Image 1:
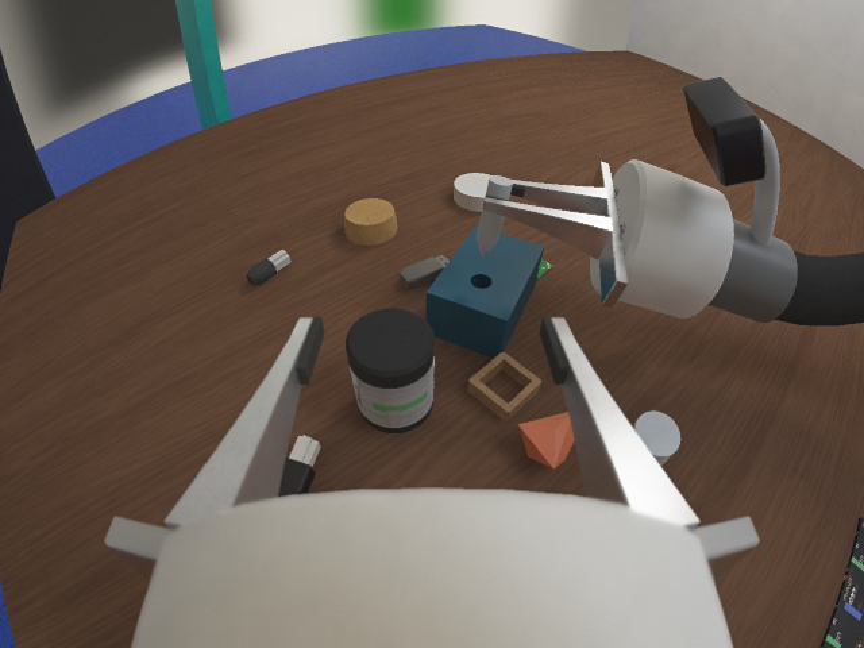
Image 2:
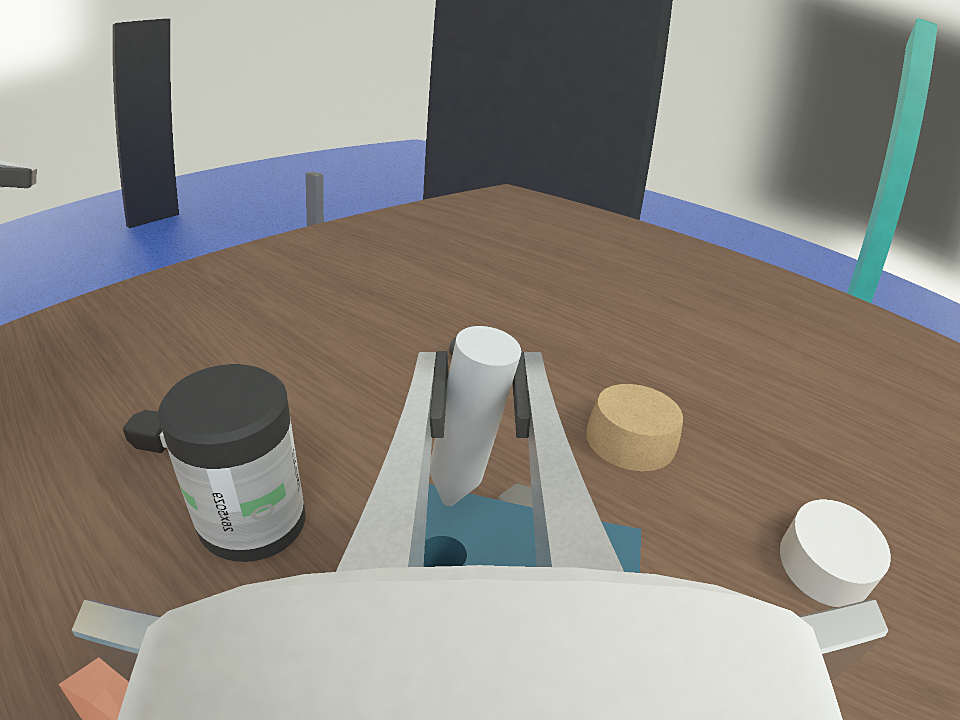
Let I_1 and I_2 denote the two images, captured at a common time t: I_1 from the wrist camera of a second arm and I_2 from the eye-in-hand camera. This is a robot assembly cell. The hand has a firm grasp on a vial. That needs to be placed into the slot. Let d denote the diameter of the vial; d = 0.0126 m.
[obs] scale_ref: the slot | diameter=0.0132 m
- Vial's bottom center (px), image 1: (483, 254)
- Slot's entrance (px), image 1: (481, 281)
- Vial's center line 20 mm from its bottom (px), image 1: (490, 225)
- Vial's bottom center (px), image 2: (448, 501)
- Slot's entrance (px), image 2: (442, 553)
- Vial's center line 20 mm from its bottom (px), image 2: (462, 445)
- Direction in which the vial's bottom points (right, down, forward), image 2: [-0.20, 0.79, 0.58]
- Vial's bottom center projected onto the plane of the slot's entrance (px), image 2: (445, 551)
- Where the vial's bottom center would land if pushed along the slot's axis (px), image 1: (480, 280)
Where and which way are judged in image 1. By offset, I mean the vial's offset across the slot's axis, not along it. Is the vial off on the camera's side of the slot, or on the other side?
the other side
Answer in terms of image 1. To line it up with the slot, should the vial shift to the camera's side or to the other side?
the camera's side
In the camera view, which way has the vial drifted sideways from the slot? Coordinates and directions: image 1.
To the left
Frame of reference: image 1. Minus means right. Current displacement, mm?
0.8 mm
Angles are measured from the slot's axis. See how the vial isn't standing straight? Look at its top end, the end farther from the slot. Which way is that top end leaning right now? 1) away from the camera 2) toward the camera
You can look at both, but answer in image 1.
1
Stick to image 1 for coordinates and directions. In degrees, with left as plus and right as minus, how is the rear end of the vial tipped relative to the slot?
-6°
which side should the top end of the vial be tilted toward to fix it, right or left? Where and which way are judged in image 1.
left
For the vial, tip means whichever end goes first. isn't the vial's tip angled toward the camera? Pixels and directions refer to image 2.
no
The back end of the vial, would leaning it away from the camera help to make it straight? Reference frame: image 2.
Yes
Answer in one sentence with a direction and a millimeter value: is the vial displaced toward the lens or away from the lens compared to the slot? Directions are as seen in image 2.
It is displaced 0.9 mm away from the lens.
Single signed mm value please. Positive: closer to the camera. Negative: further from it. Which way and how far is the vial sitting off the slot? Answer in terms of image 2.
-0.9
